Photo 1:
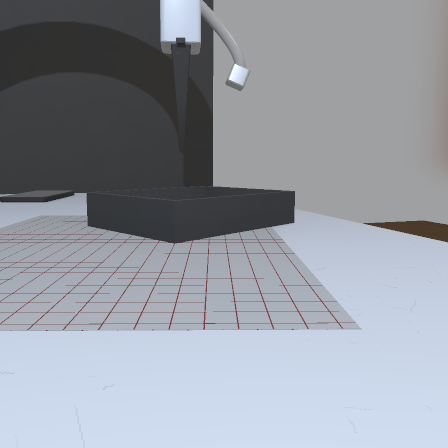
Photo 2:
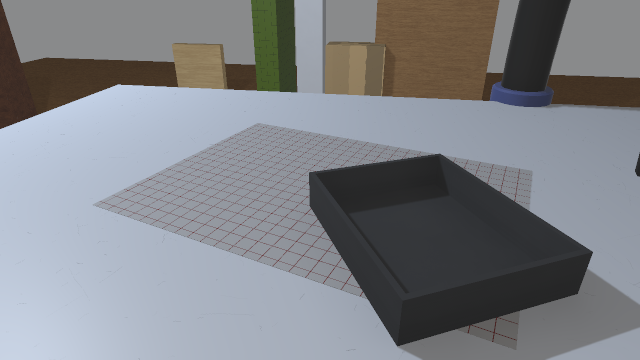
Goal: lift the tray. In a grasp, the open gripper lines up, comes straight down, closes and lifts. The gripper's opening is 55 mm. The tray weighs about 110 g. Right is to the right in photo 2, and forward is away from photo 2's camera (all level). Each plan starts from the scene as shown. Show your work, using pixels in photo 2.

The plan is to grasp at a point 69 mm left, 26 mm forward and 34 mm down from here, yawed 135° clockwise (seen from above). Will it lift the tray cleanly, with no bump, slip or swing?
Open fingertips: (512, 221) and (573, 204)
Their height above the table: 38 mm
Way in: clear.
Between the pads: nothing. They close 6 mm short of it.
Answer: No.

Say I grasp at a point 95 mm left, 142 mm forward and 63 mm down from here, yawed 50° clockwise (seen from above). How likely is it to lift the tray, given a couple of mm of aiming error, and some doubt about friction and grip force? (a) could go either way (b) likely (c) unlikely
Open fingertips: (431, 163) and (464, 188)
Their height above the table: 9 mm
Way in: clear.
Between the pads: nothing. They close 7 mm to the side of it.
Answer: c

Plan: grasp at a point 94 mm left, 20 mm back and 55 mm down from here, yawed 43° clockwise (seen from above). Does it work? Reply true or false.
Open fingertips: (494, 257) and (575, 317)
Their height above the table: 17 mm
Way in: clear.
The fingers overlap it by 14 mm from their tips.
Width at the pads: 3 mm
Once gripped, the pads press on it head-on.
Weight: about 110 g
Center of mass: (423, 231), 80 mm horizontally from the middle of where it's gripped
The pads can hold that.
Answer: true

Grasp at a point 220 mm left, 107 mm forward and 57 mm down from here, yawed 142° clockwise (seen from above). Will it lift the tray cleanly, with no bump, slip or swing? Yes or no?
Open fingertips: (283, 191) and (345, 183)
Their height above the table: 15 mm
Way in: a finger hits the tray at (349, 166).
Answer: No

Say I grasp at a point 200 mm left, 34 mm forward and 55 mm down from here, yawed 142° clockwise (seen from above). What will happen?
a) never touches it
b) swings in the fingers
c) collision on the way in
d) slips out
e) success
Open fingertips: (304, 238) and (379, 226)
Their height above the table: 17 mm
Way in: clear.
The fingers overlap it by 15 mm from their tips.
Width at the pads: 3 mm
Once gripped, the pads press on it head-on.
Weight: about 110 g
Center of mass: (423, 231), 61 mm horizontally from the middle of where it's gripped
The pads can hold that.
Answer: e
